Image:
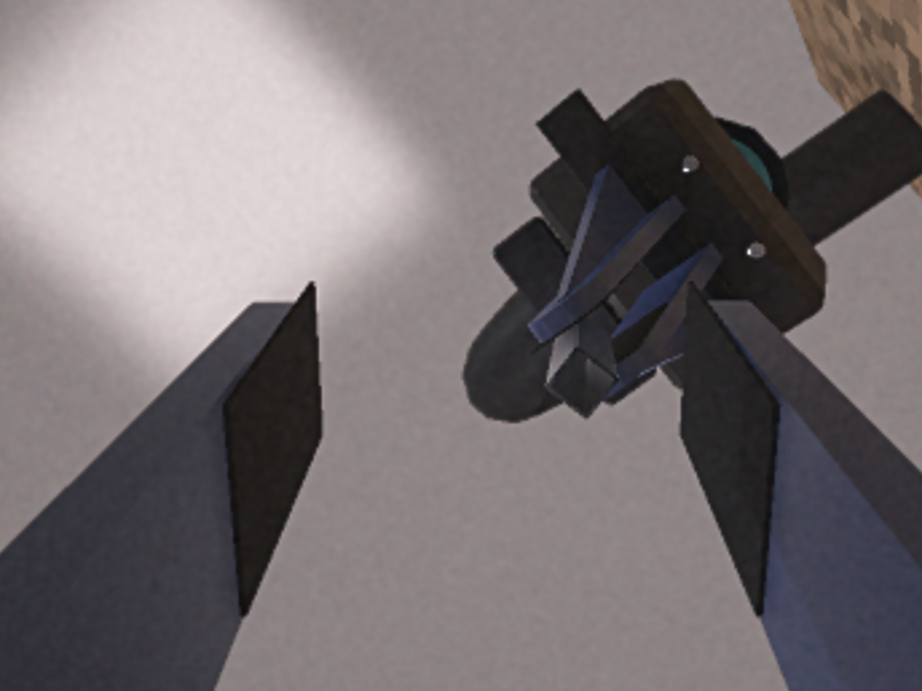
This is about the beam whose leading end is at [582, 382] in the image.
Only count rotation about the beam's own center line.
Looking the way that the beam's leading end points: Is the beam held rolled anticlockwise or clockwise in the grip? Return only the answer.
Clockwise

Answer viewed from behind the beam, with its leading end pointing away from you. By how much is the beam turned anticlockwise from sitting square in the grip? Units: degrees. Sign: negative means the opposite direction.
-15

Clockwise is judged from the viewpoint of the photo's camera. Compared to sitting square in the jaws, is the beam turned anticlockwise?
Yes

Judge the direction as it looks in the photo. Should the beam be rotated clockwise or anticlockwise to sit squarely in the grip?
Clockwise
